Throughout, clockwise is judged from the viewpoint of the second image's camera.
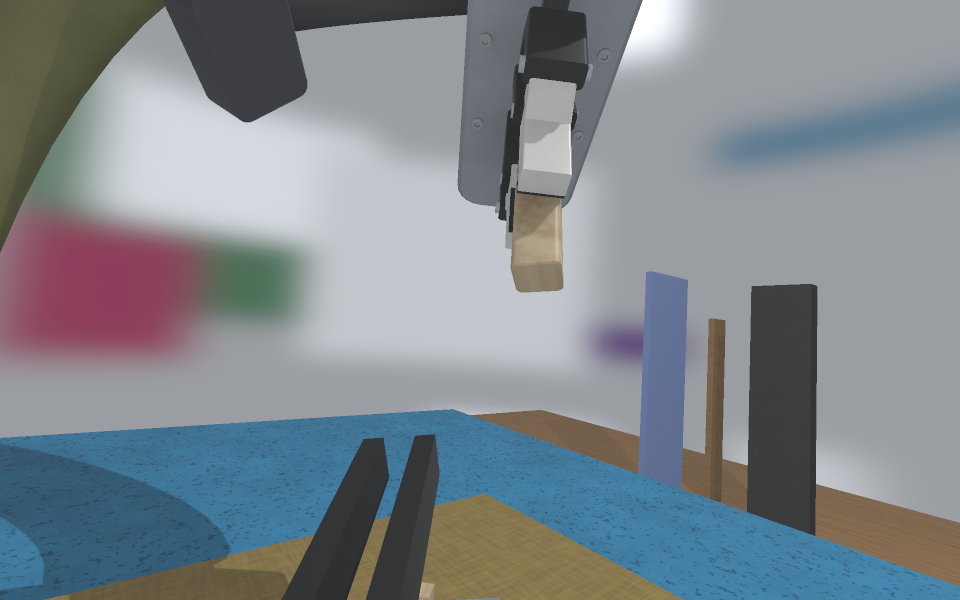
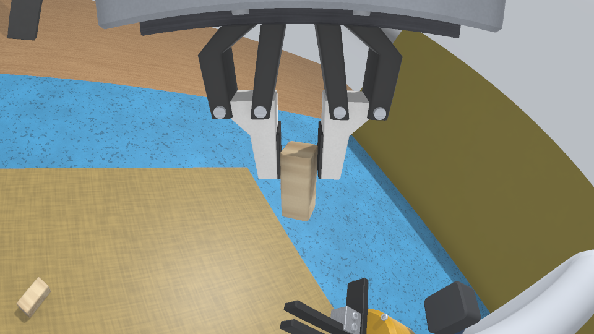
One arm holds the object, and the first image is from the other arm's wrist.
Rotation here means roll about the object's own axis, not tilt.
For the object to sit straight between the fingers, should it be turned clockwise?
no
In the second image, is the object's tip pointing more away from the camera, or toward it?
away
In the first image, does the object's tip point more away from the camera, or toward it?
toward
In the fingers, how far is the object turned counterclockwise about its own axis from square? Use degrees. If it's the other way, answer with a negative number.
-17.8
